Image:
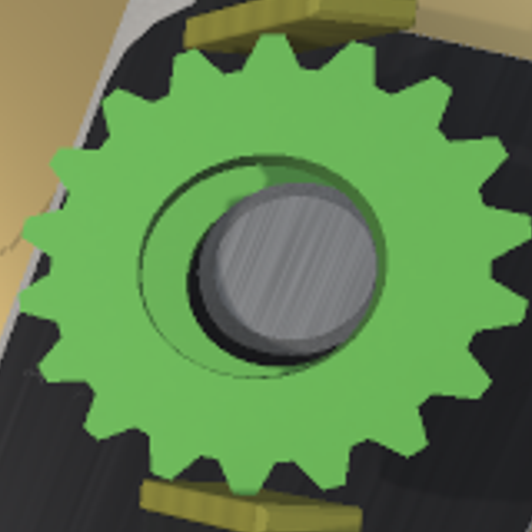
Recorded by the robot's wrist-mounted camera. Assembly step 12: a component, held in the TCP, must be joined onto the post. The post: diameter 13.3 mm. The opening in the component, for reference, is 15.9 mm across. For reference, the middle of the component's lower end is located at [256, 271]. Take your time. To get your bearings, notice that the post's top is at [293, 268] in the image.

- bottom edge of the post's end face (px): [291, 339]
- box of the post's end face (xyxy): [214, 196, 376, 339]
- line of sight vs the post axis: 3°
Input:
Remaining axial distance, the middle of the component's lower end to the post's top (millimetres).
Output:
Can't tell exactly when looking along the axis: probably 0 to 9 mm. A look from the side would settle it.
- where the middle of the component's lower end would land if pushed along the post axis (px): [255, 273]
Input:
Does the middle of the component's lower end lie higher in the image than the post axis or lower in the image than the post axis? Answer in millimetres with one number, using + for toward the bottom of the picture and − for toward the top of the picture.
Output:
0.3
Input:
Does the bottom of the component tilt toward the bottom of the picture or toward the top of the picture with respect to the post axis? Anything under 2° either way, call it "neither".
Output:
neither
